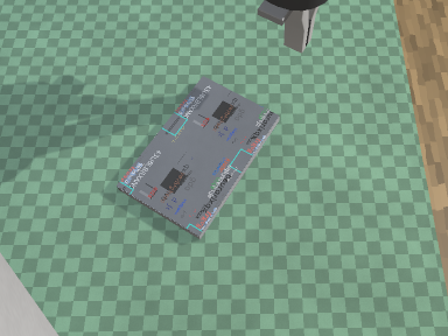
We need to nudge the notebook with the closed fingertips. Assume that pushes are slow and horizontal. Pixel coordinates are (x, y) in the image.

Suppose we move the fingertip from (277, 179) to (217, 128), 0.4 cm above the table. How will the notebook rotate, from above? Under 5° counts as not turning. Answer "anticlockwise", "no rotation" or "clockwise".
anticlockwise
